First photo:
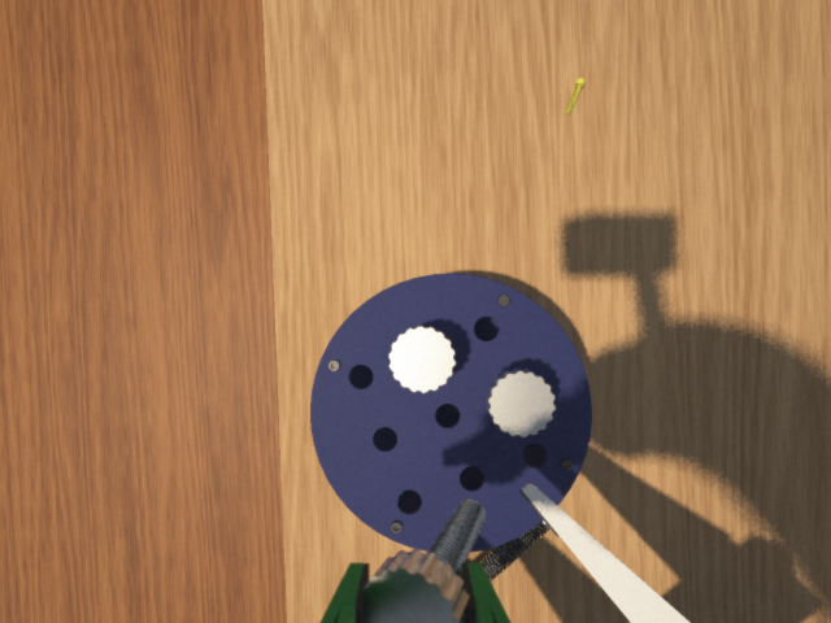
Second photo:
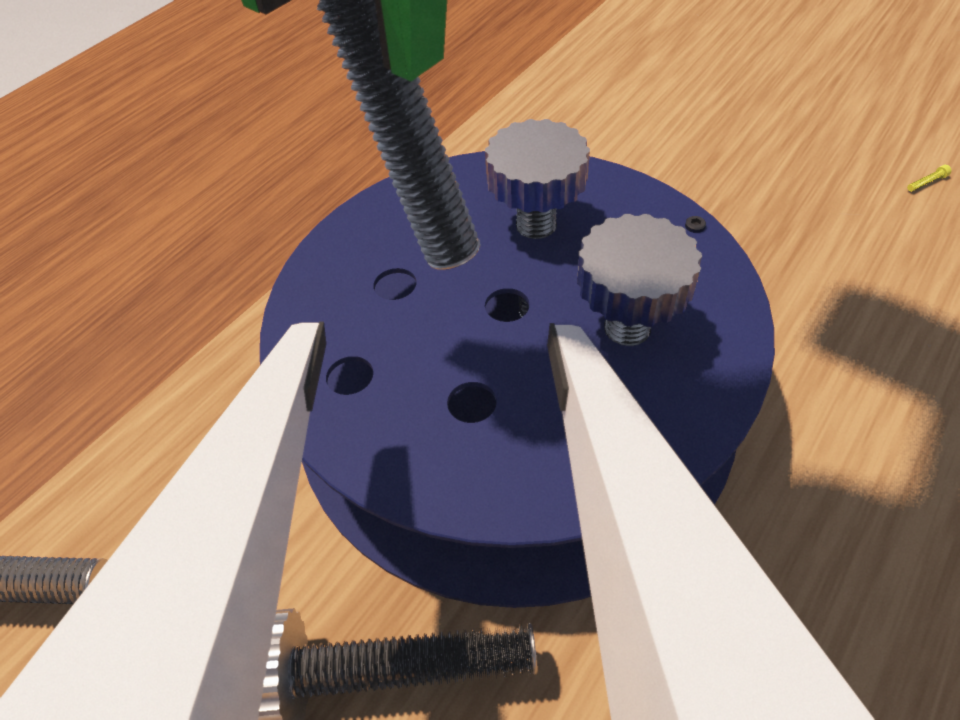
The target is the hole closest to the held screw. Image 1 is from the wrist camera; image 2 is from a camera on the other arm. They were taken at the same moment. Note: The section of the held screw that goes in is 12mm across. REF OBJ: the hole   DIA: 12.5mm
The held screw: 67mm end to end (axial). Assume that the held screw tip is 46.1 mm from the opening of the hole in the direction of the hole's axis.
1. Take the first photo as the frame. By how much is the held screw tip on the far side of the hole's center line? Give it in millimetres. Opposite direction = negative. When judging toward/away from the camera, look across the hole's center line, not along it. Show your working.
The first photo: leading end at (471, 513), hole at (472, 479)
The second photo: leading end at (453, 253), hole at (471, 401)
Let g be the gap along the axis, d the offset away from the first photo's camera, and s the offset to the right in the first photo
s ≈ -3.3 mm
In the first photo it looks 12.3 mm out along the axis: 0.37 g + 0.93 d + 0.02 s = 12.3
In the second photo it looks 30.8 mm out along the axis: 0.56 g - 0.71 d - 0.43 s = 30.8
Solving: g = 46.1 mm, d = -5.0 mm
Answer: -5.0
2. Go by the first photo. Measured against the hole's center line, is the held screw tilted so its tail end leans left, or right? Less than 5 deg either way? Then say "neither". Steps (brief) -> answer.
Leading end at (471, 513)
50 mm back along its center line: (430, 585)
If it were straight, that would be at (487, 593)
The difference has a component of 54.8 px left
At about 3.45 px/mm, that's 54.8 / 3.45 = 15.9 mm
Its tail end leans asin(15.9 / 50) = 19° that way, so its leading end points right
Answer: Left
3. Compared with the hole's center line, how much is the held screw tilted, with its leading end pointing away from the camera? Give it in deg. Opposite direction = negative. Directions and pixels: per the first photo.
4
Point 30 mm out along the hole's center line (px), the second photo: (463, 325)
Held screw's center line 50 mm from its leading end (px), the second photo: (353, 4)
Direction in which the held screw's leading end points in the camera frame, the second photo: [0.30, 0.72, 0.62]
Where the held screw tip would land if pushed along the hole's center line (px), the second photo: (468, 383)
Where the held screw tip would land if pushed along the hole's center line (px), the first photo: (463, 470)
